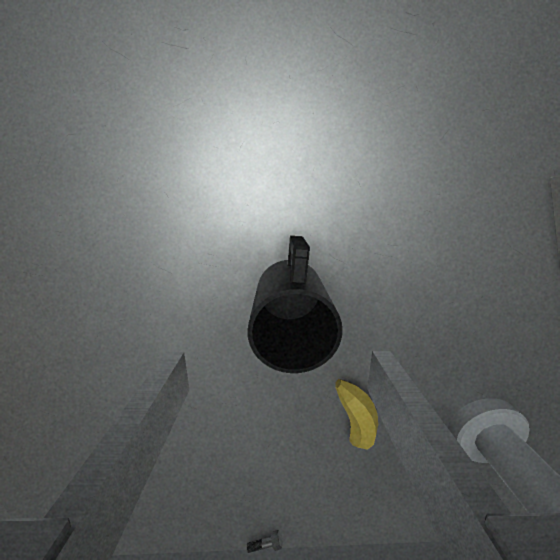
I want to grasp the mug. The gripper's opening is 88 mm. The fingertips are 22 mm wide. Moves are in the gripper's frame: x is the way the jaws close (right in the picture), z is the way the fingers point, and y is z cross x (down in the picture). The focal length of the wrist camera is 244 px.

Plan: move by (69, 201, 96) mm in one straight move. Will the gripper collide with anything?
No.
